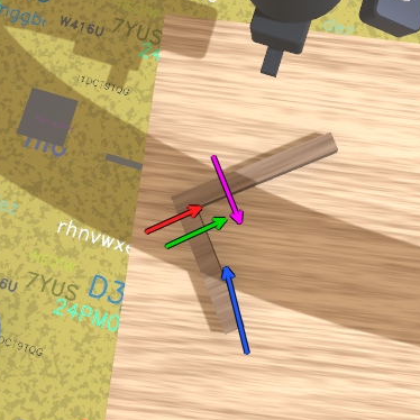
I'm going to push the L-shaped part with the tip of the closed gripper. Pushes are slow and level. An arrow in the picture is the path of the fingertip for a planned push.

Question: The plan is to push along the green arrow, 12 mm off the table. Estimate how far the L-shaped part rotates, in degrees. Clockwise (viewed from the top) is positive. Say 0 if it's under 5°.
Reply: 0

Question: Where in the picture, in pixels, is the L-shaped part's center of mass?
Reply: (236, 214)

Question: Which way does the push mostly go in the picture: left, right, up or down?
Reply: right

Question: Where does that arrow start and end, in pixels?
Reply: From (167, 246) to (224, 219)
